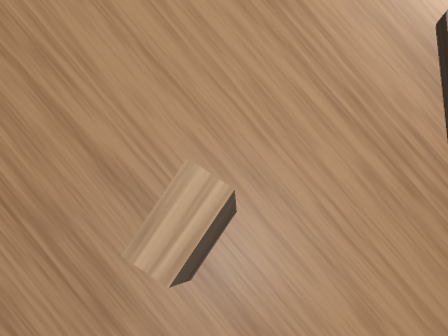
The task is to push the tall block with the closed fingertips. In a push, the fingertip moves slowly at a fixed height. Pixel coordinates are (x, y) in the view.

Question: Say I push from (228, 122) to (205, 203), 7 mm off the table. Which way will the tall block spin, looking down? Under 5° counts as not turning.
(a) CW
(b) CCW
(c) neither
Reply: c
